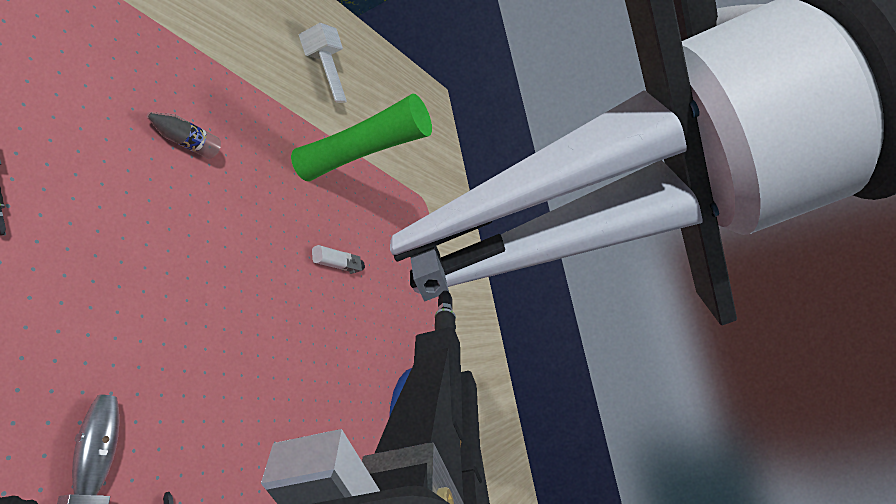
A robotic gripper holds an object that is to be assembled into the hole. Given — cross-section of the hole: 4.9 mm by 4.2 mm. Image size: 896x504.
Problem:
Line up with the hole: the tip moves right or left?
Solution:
left

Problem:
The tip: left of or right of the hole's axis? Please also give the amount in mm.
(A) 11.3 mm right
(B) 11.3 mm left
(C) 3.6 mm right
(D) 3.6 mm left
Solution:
C

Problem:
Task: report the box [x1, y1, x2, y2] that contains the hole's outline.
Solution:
[424, 279, 439, 292]

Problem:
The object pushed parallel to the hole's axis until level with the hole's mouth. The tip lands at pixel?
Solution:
(443, 284)

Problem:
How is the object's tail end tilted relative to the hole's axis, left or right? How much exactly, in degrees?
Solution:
left, 8°

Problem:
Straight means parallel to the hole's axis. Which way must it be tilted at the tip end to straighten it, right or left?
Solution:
left

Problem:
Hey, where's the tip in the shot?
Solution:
(445, 292)

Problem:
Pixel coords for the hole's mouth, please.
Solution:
(431, 286)

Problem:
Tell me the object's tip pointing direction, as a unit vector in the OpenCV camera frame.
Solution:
[0.00, -0.56, 0.83]

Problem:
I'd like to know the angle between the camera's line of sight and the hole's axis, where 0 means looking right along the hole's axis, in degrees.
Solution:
35°

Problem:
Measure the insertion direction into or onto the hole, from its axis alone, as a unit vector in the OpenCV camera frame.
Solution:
[-0.13, -0.51, 0.85]

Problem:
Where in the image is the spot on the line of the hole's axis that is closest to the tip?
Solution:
(433, 294)

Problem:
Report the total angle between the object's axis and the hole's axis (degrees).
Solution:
8°
